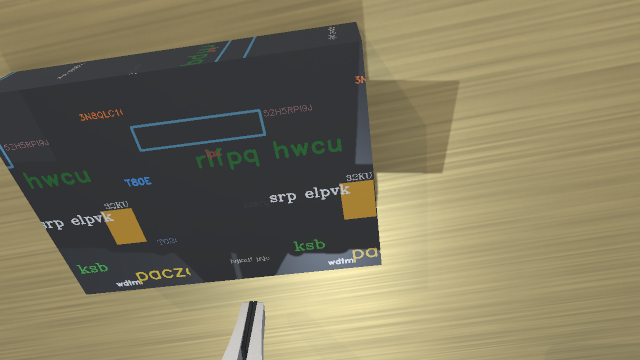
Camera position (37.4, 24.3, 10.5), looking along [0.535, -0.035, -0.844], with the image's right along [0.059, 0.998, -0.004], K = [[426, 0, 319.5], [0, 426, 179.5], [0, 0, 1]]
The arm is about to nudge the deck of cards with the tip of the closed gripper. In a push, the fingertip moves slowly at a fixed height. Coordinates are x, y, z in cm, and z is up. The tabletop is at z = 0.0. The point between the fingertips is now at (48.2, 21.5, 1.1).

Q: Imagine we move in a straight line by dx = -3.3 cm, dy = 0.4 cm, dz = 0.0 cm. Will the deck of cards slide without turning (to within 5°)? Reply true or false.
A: false
